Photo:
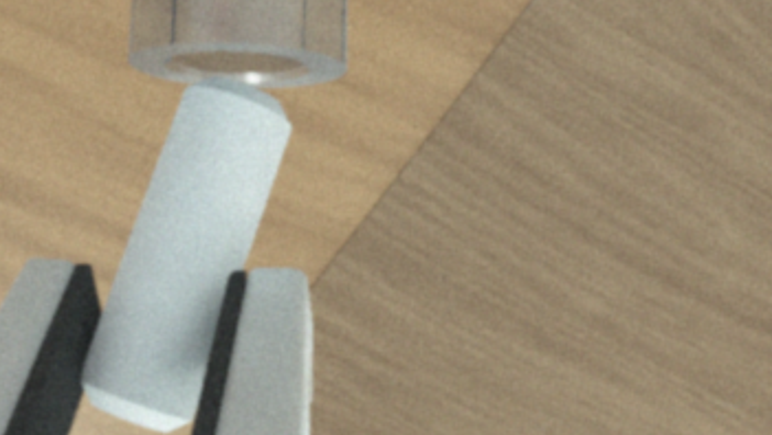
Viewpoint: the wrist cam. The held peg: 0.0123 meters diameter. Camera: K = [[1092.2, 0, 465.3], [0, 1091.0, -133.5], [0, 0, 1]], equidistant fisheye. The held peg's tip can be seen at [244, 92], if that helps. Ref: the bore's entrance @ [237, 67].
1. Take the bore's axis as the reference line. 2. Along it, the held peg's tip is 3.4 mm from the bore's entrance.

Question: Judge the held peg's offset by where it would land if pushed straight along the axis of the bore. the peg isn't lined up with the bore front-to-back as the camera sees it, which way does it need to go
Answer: back, away from the camera

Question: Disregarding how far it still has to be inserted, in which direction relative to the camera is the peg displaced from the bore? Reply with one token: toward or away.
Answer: toward

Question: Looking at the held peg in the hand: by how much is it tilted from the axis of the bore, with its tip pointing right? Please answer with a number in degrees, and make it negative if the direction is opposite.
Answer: 18

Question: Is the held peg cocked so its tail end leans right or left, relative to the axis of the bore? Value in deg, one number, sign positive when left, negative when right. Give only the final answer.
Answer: 18

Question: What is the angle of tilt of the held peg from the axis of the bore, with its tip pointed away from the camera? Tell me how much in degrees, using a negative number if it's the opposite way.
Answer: 4

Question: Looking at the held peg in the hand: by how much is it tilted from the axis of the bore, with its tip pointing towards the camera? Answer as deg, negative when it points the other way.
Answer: -4

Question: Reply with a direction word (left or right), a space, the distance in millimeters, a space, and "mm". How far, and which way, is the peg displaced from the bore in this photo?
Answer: right 0.9 mm

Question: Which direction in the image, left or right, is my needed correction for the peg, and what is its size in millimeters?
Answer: Left, 0.9 mm

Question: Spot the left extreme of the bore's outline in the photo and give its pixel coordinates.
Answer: [170, 64]

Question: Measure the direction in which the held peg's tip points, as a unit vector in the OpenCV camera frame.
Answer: [0.27, -0.84, 0.48]

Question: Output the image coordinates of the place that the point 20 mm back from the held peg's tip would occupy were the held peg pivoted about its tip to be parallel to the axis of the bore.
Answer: [241, 274]

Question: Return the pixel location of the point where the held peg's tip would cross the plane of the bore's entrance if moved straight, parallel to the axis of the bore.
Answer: [244, 62]
